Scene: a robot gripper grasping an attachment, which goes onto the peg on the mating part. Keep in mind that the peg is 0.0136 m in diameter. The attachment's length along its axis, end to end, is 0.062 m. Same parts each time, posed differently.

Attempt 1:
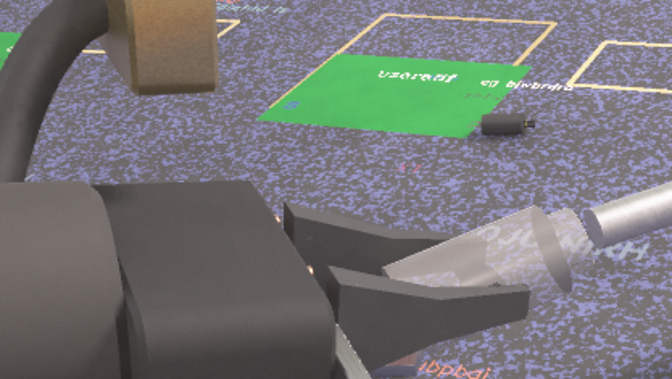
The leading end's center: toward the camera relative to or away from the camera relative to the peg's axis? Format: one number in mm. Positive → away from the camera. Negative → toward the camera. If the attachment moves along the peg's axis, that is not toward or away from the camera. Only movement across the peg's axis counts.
-4
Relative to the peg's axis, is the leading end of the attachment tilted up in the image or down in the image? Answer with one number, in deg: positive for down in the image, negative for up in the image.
-3.9
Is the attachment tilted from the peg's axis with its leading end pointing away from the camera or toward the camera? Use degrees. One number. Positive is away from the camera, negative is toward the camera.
-3.6
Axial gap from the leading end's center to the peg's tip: 7 mm

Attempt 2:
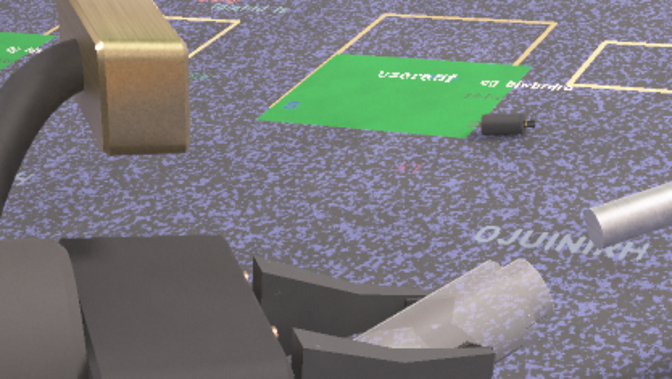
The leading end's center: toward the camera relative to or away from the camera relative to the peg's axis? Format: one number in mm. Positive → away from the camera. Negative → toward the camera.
8
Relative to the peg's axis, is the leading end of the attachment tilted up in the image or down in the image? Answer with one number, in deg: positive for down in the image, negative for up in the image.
-11.0
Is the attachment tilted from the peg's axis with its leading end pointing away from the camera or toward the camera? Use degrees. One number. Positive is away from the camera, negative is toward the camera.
3.9
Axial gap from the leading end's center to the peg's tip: 23 mm

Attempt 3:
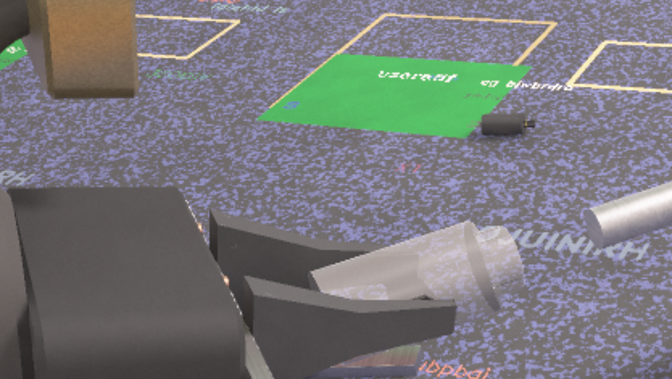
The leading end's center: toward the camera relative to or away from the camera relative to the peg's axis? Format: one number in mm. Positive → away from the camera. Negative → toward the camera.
0
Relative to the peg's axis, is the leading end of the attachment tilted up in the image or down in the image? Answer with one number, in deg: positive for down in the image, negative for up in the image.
0.0
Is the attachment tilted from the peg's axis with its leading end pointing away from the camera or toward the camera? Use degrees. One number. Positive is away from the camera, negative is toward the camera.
0.0
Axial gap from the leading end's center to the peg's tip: 30 mm

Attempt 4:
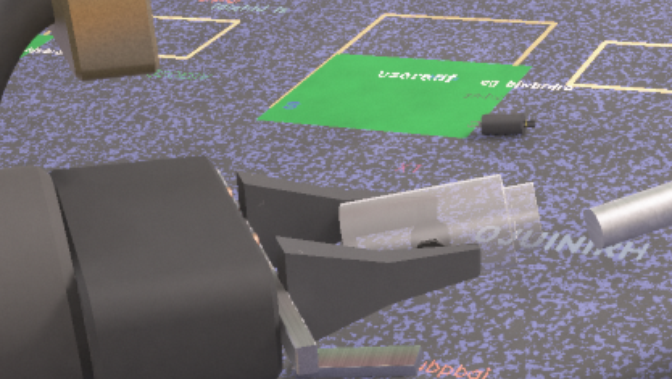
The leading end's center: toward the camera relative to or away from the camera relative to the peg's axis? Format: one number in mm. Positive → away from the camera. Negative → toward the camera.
5
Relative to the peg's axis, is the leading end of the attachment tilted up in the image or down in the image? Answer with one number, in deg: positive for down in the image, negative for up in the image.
7.6
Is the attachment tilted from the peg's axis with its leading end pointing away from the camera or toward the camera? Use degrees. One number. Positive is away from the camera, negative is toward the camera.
-17.4
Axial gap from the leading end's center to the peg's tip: 15 mm

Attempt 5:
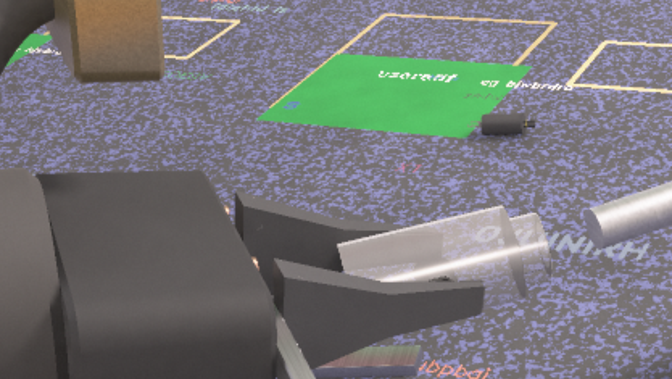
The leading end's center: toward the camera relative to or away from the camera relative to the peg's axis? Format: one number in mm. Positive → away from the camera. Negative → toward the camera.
-7
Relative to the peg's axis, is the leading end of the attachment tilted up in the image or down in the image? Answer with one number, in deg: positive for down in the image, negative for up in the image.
4.8
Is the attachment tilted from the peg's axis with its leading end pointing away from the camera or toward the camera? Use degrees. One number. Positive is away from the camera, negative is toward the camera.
-8.1
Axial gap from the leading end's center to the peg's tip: 20 mm

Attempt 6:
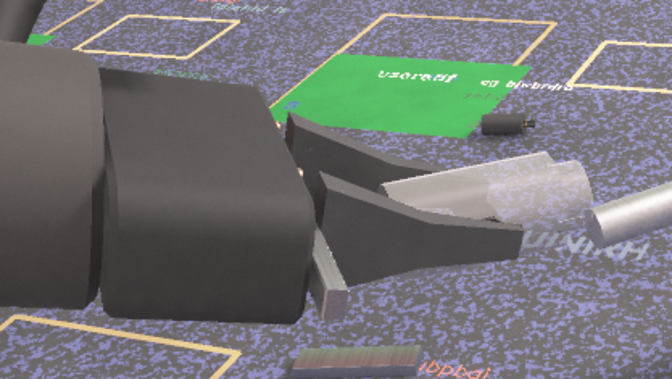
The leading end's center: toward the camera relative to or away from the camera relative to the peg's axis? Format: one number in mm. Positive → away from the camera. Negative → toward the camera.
-7
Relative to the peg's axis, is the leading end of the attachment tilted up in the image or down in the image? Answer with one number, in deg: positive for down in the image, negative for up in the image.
5.8
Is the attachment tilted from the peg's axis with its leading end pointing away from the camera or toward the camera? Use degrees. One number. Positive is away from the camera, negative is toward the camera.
-1.4
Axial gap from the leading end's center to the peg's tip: 3 mm

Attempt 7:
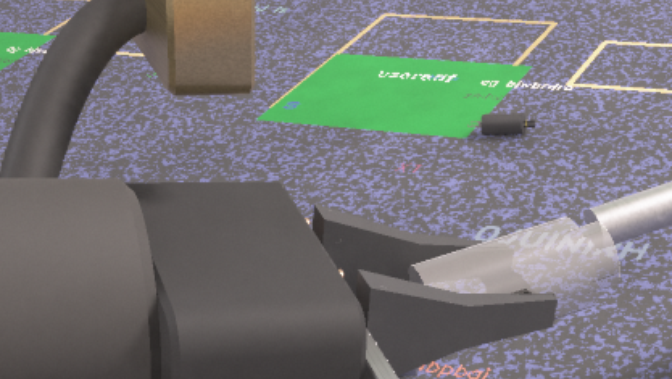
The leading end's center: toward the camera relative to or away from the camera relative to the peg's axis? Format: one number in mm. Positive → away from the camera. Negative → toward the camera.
-5
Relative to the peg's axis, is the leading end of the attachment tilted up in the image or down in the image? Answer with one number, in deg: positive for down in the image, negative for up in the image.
0.8
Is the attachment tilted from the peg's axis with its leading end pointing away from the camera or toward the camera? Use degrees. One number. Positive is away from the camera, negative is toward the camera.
-1.3
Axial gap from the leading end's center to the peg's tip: 0 mm

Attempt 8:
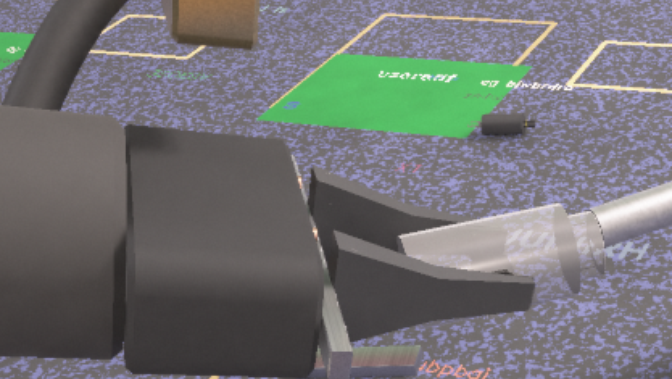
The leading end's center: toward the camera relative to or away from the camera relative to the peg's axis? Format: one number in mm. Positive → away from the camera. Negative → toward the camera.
-2
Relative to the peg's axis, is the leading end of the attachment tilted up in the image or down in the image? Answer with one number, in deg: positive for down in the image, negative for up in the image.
6.5
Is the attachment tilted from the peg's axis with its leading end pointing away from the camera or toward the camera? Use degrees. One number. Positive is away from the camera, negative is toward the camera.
-5.4
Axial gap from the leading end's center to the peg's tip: 2 mm
